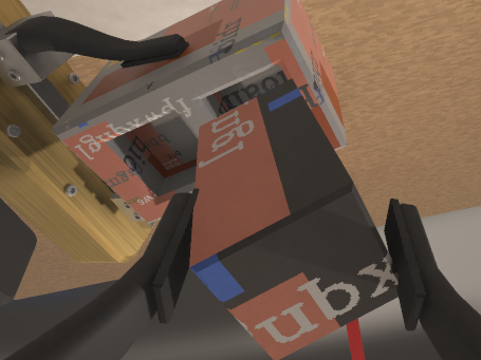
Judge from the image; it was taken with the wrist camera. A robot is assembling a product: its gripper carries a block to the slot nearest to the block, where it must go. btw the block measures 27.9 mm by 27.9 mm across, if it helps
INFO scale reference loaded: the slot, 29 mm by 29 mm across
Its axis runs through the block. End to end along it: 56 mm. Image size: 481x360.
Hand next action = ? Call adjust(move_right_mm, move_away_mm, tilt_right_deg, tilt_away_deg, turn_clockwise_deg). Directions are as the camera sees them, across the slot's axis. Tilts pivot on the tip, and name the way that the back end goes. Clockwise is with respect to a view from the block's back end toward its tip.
adjust(-3.3, 7.4, -8, 11, -1)
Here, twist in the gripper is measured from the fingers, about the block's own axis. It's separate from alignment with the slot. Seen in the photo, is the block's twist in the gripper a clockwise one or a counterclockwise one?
It's a counterclockwise twist.
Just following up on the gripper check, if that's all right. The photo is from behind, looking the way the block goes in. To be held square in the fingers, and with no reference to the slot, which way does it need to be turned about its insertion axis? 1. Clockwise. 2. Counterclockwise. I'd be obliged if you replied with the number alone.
1
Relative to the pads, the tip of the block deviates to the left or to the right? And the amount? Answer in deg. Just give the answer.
12° left
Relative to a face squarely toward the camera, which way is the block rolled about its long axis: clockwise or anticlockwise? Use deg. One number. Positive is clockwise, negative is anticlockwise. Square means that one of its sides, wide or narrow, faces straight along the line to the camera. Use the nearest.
-13
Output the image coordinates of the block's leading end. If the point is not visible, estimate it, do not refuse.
(269, 141)
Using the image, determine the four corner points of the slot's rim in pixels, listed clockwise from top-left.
(199, 102), (279, 66), (317, 135), (245, 164)
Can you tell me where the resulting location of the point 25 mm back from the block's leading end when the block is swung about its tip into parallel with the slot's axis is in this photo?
(265, 202)
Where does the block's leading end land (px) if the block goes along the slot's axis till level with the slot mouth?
(272, 101)
